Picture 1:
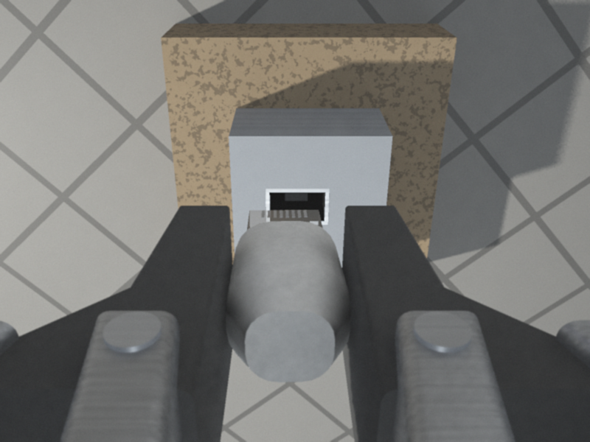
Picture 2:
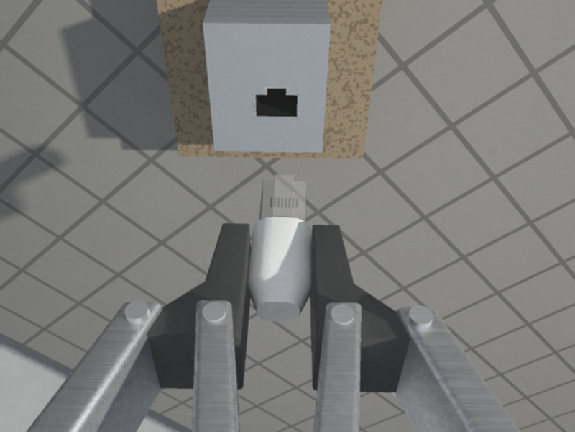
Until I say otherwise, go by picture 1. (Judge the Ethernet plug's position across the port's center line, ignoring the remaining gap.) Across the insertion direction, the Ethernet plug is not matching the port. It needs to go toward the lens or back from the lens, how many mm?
Back from the lens, 9.5 mm.
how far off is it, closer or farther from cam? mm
closer, 9.5 mm
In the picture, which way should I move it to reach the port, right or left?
right
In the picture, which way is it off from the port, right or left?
left
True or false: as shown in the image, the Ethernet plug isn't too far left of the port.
False
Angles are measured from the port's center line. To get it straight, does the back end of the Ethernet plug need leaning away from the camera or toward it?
Away from the camera
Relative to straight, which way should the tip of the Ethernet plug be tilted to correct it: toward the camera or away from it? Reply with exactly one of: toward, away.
toward
